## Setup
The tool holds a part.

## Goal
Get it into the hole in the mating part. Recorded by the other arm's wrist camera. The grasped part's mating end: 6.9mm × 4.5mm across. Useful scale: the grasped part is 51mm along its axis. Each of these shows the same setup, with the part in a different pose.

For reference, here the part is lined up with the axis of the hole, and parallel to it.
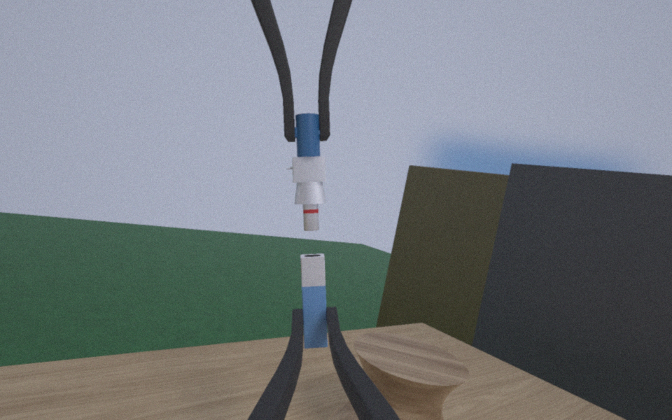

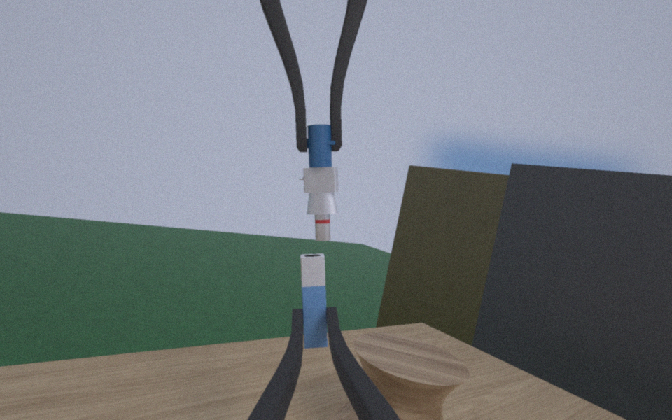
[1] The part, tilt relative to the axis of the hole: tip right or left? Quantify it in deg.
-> 0.0°
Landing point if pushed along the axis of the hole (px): (323, 255)
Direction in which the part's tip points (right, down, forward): [0.03, 1.00, 0.07]

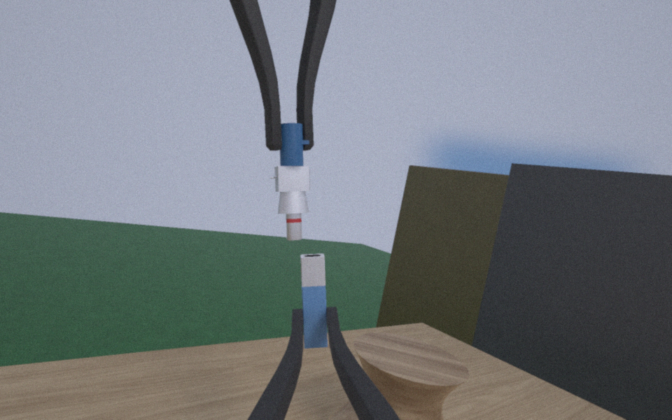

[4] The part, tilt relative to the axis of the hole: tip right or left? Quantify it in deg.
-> Left, 0.3°
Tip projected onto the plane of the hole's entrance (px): (295, 256)
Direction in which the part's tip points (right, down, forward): [0.03, 1.00, 0.06]
